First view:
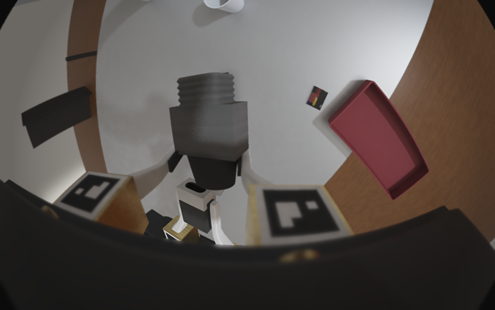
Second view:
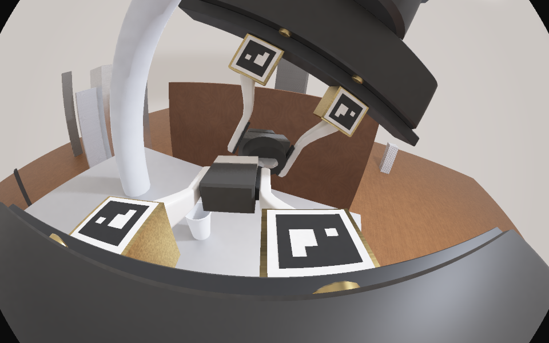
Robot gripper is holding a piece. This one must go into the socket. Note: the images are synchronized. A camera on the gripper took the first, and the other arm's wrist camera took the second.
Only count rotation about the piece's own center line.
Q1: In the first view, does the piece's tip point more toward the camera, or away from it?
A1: away
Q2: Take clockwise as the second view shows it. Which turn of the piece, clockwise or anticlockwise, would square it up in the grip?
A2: clockwise
